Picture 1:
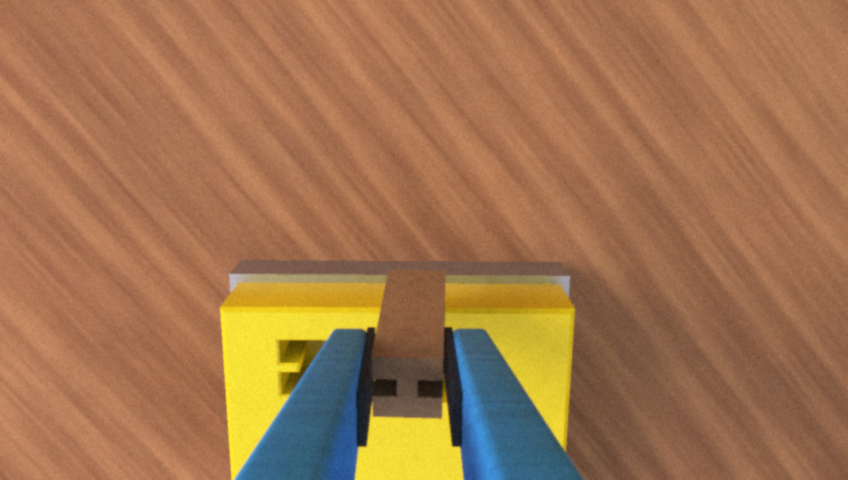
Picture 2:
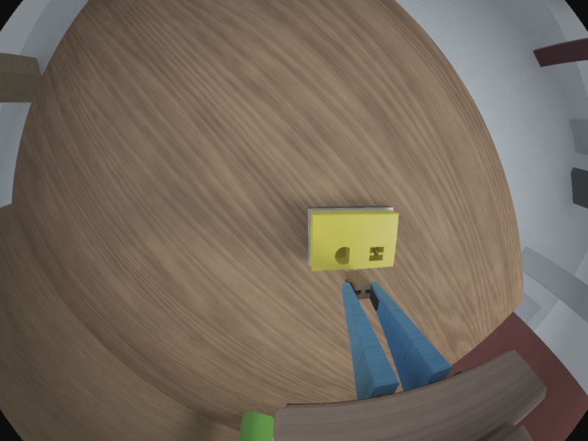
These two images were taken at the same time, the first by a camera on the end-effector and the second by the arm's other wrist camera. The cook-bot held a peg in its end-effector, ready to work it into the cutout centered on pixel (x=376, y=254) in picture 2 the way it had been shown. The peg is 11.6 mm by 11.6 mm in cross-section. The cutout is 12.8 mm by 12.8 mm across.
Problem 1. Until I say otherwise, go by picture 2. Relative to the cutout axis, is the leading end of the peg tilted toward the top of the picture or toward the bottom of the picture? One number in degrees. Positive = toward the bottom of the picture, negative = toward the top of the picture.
8
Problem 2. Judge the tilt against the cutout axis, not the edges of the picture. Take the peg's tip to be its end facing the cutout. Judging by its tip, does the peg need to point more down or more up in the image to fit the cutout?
up
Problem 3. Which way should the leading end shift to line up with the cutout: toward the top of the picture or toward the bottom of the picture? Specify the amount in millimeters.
19.0 mm up
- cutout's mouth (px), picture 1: x=309, y=368
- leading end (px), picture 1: x=416, y=295
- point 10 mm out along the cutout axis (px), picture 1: x=302, y=389
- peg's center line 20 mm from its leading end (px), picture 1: x=411, y=346
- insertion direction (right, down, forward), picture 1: [-0.01, -0.26, 0.97]
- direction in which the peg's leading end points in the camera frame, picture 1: [0.04, -0.39, 0.92]
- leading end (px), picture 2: x=350, y=277
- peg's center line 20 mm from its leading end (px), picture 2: x=357, y=285
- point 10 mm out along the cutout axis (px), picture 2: x=380, y=258
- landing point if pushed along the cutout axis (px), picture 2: x=349, y=274
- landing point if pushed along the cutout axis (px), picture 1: x=416, y=288
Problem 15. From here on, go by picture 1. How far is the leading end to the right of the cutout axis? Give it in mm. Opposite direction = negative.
19.2
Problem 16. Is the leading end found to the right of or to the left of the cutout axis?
right
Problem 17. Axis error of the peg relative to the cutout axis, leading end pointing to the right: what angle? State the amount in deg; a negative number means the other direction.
1
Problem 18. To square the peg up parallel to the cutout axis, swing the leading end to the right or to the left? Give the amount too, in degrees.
1 degree left
